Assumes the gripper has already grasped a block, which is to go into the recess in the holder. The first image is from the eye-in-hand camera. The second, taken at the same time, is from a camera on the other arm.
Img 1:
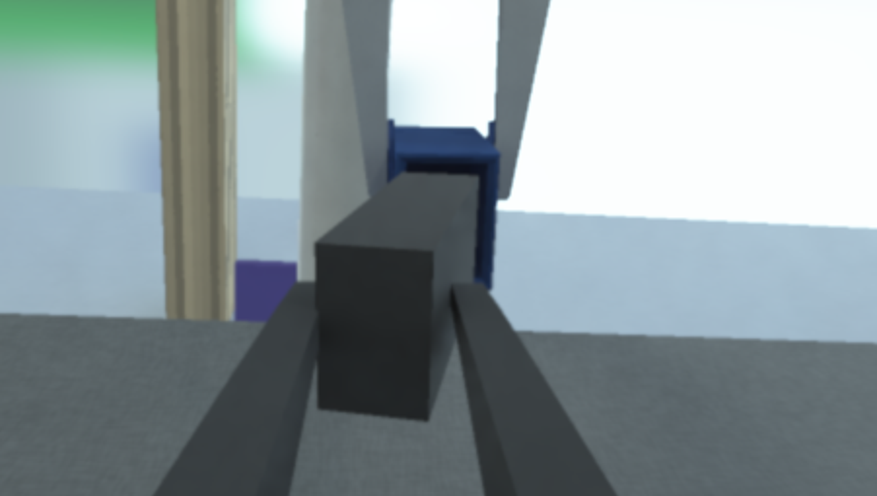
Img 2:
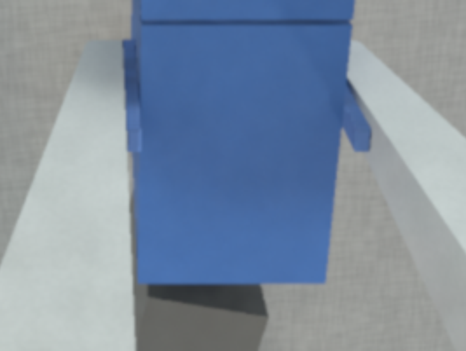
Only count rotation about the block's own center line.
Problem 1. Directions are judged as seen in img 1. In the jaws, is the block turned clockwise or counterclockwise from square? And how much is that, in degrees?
0°
